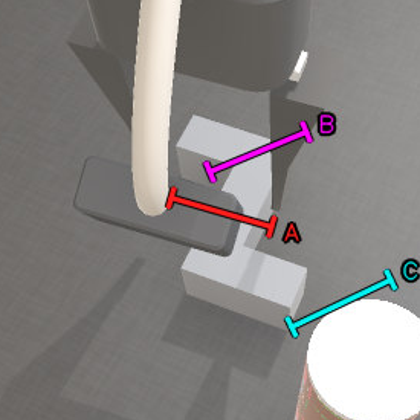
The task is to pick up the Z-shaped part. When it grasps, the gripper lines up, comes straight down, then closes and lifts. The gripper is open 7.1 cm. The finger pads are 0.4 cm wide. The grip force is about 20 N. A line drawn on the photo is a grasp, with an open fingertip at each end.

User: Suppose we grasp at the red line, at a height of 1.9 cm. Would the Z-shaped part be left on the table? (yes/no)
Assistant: no
